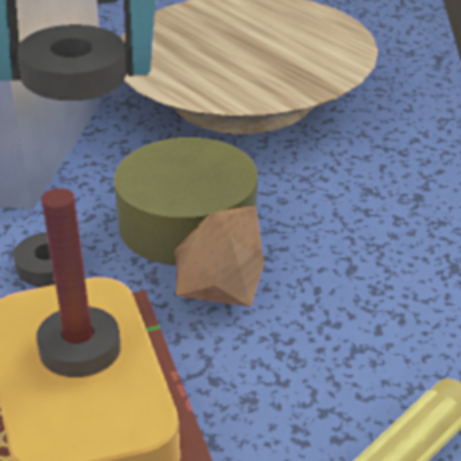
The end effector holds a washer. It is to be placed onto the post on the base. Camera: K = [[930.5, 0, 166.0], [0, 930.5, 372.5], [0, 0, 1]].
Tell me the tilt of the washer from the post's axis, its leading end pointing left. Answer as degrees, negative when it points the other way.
3
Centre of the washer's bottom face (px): (73, 75)
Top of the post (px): (57, 197)
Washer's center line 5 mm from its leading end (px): (72, 53)
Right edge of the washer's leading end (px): (126, 72)
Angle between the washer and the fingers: 29 degrees
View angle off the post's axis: 57 degrees
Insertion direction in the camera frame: [0.04, 0.71, 0.70]
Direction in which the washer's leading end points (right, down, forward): [0.00, 0.71, 0.70]
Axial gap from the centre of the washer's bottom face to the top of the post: 30.5 mm
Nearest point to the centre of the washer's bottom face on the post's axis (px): (40, 77)
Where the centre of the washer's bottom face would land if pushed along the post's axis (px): (88, 195)
